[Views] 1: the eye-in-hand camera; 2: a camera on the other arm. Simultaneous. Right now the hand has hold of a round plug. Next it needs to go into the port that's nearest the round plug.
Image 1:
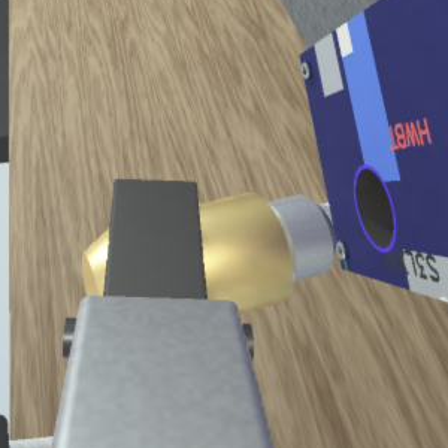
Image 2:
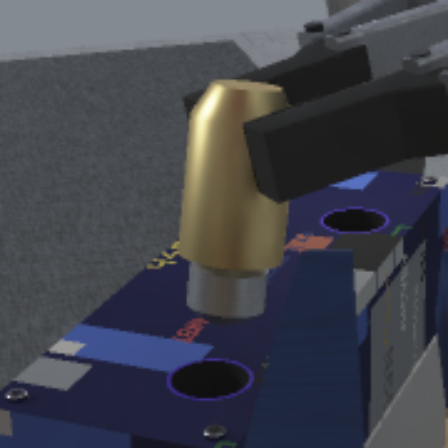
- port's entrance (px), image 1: [373, 207]
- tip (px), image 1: [319, 231]
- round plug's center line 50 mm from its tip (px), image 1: [98, 290]
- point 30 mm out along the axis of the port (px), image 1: [245, 228]
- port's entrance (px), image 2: [210, 379]
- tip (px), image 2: [224, 316]
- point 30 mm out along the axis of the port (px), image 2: [203, 256]
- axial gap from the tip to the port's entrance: 14.5 mm
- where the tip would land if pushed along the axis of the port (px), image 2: [226, 374]
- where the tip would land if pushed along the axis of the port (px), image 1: [382, 220]
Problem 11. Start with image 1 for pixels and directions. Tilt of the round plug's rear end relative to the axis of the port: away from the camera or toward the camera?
toward
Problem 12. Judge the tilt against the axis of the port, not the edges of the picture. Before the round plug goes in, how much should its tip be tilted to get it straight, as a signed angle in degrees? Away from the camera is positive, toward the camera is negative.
-10.8°
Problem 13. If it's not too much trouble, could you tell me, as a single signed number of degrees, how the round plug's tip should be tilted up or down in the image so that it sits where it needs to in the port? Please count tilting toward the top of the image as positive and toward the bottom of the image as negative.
-4.6°
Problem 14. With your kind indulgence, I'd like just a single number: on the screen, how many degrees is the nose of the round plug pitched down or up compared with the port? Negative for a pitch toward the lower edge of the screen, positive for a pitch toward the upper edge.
+4.6°
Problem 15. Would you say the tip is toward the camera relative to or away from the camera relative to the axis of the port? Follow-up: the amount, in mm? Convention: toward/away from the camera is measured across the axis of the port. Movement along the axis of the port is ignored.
toward, 2.9 mm
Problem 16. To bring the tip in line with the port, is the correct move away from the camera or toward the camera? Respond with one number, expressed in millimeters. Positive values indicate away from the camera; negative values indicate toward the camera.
2.9
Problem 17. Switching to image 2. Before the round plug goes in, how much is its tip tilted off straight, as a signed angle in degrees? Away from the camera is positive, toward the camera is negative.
-8.7°
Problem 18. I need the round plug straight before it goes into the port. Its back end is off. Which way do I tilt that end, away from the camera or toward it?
Toward the camera.
